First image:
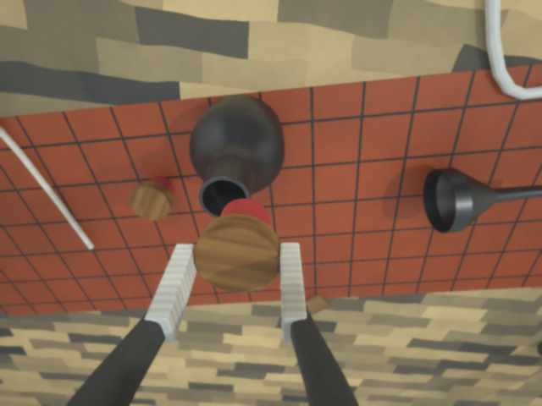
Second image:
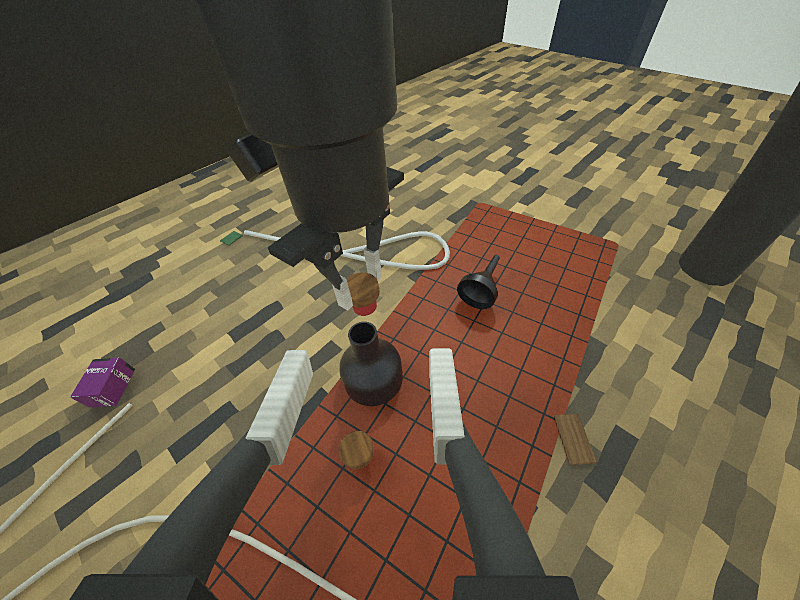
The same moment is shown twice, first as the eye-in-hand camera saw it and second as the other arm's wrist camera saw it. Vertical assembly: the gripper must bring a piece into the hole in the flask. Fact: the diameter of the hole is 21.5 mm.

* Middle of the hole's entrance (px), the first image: [224, 199]
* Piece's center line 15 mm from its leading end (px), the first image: [240, 242]

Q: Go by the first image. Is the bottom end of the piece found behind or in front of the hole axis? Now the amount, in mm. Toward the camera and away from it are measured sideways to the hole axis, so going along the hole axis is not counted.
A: In front, 6.8 mm

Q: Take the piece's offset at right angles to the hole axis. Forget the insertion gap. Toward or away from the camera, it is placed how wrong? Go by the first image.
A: Too much toward the camera
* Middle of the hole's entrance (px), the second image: [362, 332]
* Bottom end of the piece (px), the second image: [364, 306]
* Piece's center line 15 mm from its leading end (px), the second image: [361, 294]
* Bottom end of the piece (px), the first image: [245, 219]
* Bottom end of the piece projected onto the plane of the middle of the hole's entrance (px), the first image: [249, 192]
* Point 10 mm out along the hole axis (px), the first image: [221, 211]
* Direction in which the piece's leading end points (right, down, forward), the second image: [0.06, 0.62, 0.78]
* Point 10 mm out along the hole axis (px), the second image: [360, 326]
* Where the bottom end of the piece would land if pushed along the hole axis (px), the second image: [368, 321]

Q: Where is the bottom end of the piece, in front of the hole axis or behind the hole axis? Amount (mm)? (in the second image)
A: Behind, 10.7 mm

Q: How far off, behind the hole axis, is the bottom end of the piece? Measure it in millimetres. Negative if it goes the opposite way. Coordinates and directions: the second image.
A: +10.7
